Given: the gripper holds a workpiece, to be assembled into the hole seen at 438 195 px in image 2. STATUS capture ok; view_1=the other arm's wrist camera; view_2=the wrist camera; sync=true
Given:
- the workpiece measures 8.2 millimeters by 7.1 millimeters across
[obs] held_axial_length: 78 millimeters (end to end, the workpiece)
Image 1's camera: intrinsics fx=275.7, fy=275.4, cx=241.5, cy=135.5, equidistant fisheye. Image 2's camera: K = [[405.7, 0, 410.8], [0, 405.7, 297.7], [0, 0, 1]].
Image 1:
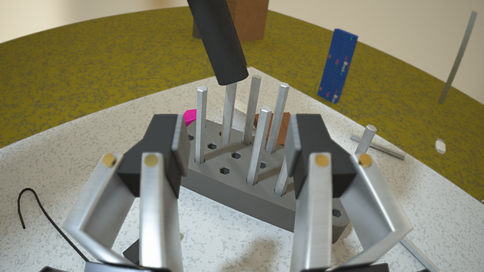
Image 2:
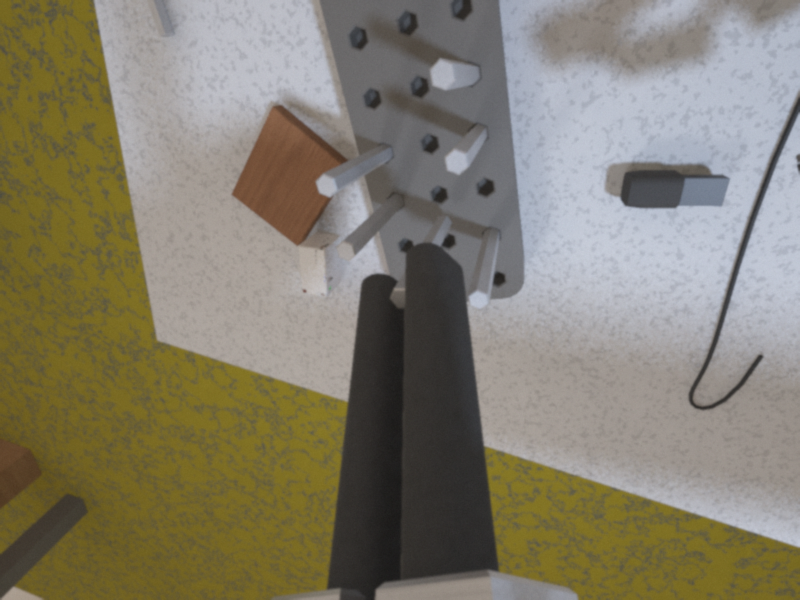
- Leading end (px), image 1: (225, 142)
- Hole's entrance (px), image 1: (236, 155)
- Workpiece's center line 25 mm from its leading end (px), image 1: (227, 118)
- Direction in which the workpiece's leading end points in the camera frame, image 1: [-0.12, 0.80, 0.59]
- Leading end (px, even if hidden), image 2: (443, 222)
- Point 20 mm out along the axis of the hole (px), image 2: (430, 206)
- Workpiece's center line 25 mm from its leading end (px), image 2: (433, 240)
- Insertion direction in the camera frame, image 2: [0.24, -0.47, 0.85]
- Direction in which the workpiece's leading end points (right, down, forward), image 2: [0.24, -0.47, 0.85]
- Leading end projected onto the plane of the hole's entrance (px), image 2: (447, 215)
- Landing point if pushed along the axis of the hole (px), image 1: (224, 152)

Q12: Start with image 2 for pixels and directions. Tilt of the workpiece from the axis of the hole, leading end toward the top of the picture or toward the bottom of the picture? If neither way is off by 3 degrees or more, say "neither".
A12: neither

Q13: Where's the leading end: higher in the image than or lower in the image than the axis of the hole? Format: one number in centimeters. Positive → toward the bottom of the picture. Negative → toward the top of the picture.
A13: 1.00

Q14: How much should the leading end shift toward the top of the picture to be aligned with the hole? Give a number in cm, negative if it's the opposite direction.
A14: 1.00

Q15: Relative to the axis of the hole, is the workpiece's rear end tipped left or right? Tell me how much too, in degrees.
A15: 0 degrees

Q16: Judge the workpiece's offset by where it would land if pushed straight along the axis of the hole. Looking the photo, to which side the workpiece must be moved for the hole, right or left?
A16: Left

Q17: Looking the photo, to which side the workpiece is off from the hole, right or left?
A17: Right

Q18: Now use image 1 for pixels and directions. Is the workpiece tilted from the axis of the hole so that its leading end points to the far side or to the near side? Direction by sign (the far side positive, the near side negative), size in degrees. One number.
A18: 0
